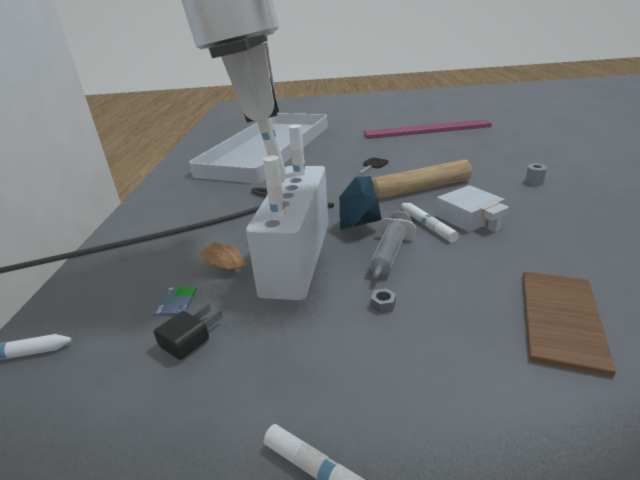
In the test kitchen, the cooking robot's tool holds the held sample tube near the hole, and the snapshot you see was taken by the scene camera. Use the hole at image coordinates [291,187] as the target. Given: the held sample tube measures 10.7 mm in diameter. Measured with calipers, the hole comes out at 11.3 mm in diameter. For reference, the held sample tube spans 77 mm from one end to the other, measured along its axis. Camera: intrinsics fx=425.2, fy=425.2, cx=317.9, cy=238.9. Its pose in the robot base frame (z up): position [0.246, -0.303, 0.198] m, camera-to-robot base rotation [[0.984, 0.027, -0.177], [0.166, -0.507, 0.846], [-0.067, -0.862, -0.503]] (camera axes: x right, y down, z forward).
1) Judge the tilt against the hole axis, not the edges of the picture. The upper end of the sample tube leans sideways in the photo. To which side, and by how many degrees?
Left, 9°
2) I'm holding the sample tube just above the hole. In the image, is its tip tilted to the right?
Yes
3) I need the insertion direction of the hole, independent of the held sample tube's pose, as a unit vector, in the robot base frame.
[0.00, 0.00, -1.00]
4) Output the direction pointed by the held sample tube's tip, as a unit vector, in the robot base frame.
[0.15, 0.04, -0.99]
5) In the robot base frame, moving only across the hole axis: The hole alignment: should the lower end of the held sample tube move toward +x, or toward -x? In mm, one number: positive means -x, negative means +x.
-7
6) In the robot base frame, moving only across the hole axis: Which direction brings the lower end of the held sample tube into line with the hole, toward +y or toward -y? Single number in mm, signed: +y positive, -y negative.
2
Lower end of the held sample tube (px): [282, 182]
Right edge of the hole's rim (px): [298, 187]
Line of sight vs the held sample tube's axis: 68°
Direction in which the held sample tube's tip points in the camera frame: [0.22, 0.84, 0.50]
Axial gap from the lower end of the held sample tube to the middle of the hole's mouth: 5 mm
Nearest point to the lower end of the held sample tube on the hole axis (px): [291, 181]
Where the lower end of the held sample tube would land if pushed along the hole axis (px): [283, 188]
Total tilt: 9°
